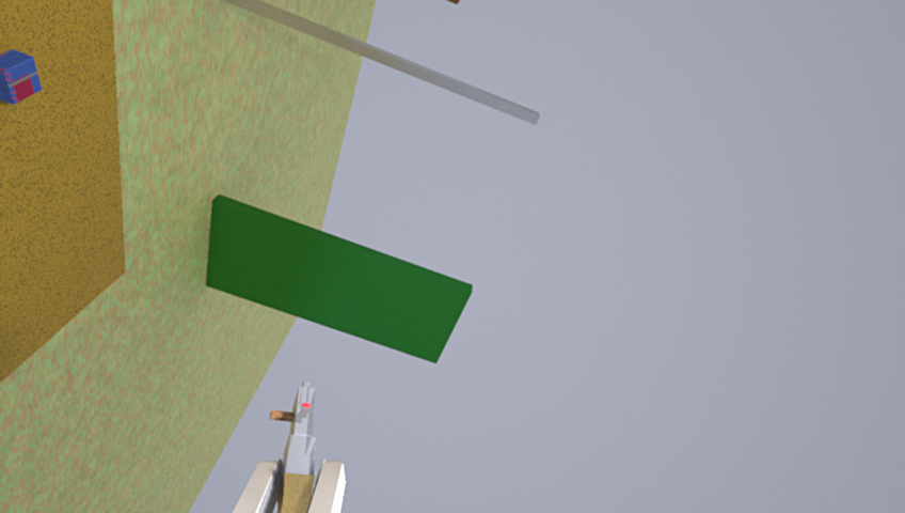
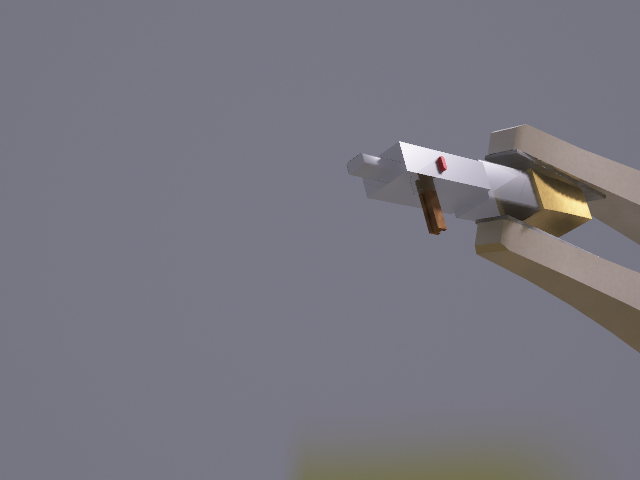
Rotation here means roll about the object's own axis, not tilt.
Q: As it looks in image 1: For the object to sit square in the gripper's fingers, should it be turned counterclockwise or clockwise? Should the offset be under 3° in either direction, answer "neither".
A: counterclockwise

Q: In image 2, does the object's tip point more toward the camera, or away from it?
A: toward

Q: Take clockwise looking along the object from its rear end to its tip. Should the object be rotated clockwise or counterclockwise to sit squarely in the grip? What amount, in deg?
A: 21° counterclockwise

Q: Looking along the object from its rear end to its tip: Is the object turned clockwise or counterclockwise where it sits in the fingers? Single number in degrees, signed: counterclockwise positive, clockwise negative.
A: -21

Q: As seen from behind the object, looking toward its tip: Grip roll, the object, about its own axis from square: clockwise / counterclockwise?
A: clockwise
